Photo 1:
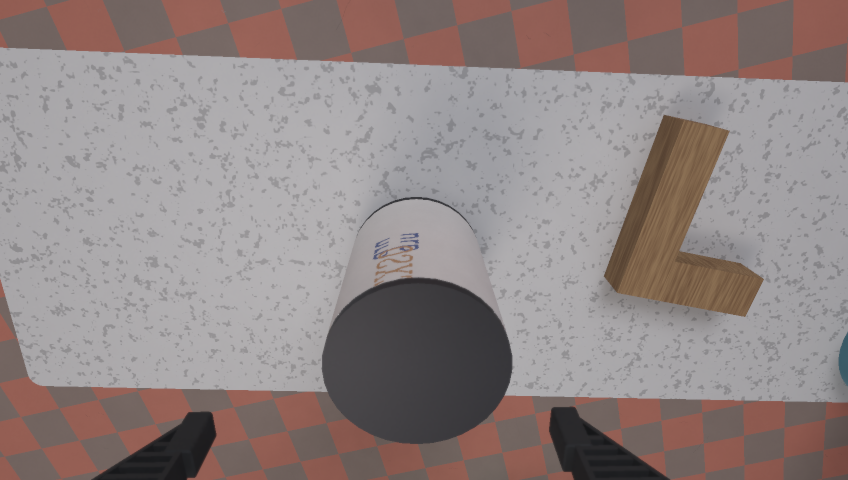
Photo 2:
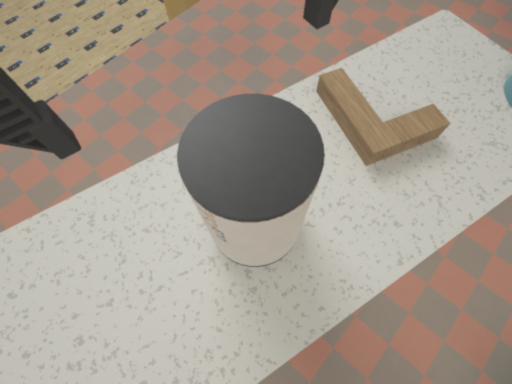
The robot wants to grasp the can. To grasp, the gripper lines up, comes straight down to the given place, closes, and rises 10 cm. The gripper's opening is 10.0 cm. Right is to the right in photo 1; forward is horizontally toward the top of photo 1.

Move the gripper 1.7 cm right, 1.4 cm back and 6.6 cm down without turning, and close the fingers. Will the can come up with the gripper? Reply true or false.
true
